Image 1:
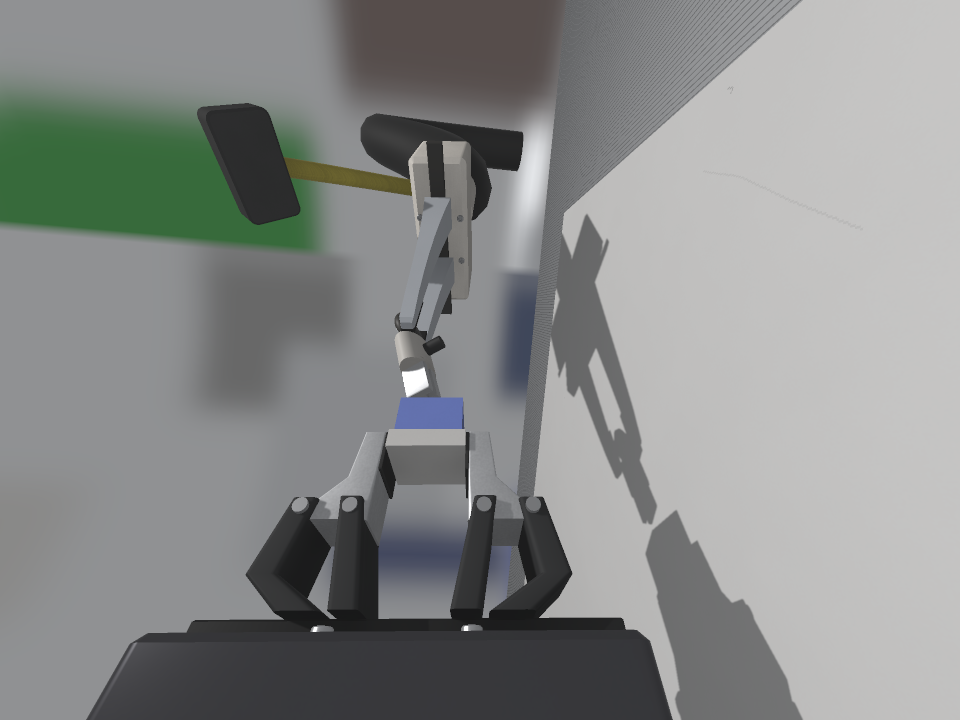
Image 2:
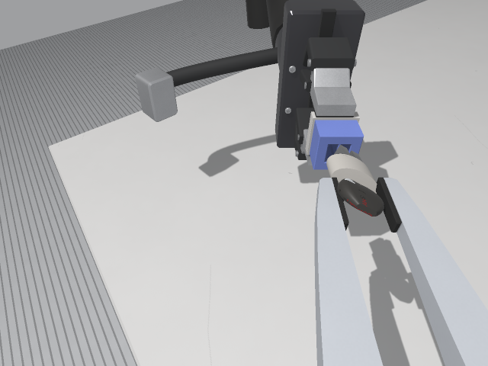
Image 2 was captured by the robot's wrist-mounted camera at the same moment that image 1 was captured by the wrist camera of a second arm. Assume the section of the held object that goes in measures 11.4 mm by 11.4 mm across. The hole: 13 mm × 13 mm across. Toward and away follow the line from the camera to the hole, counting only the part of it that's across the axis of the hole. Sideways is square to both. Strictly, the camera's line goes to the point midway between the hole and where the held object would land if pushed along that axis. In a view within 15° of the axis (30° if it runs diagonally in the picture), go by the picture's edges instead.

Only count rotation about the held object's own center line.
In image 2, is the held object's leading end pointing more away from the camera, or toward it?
Away
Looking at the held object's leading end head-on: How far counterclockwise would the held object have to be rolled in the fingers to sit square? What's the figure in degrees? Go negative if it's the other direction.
-26
